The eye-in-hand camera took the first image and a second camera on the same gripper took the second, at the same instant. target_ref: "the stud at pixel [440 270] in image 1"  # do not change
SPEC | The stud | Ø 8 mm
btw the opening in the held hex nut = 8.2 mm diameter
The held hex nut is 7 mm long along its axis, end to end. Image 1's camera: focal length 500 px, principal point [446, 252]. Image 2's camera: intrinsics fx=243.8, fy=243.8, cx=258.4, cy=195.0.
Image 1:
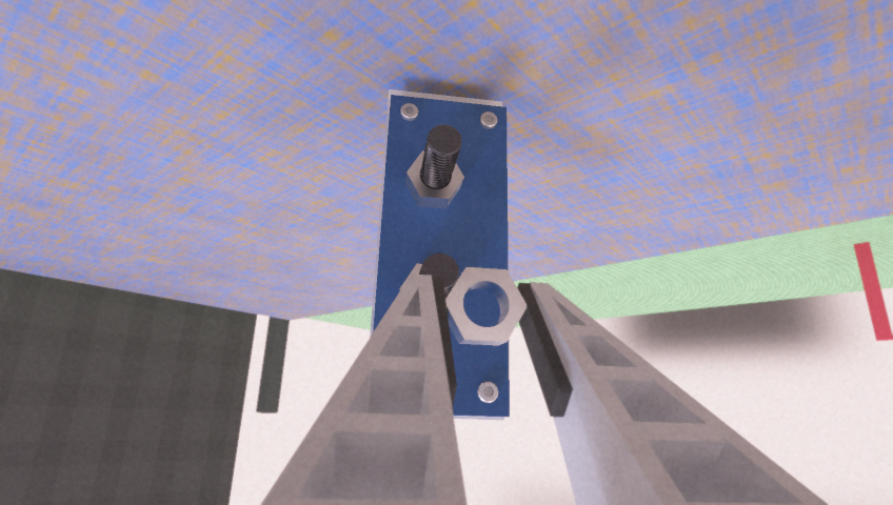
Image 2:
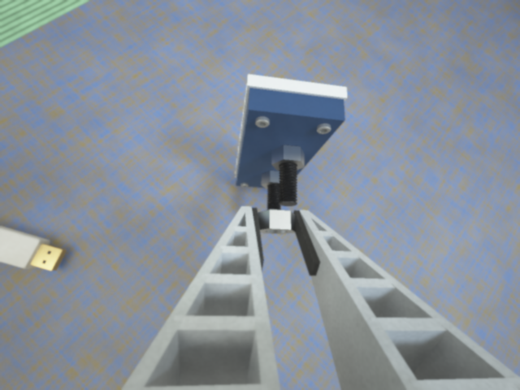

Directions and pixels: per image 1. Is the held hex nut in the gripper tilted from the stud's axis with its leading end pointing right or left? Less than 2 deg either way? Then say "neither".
neither
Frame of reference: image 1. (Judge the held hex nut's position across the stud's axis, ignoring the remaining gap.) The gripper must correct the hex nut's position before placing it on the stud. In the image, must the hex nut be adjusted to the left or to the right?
To the left
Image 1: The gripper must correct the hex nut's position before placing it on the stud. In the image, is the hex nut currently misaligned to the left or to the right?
To the right
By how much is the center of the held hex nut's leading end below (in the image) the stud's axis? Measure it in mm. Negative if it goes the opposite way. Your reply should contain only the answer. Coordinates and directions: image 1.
9.1
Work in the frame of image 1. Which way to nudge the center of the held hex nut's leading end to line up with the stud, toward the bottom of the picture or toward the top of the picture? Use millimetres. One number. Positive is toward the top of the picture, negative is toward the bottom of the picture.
9.1
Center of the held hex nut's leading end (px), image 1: [478, 310]
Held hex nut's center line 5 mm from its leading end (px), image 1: [484, 305]
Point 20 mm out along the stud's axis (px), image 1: [455, 237]
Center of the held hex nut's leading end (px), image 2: [276, 213]
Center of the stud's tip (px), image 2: [288, 204]
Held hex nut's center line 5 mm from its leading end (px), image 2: [276, 226]
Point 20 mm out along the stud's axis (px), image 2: [287, 253]
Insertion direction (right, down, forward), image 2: [0.03, -0.96, 0.26]
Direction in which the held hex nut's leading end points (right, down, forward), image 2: [0.03, -0.96, 0.29]
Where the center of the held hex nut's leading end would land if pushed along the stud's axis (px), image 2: [276, 198]
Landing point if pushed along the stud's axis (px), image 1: [472, 316]
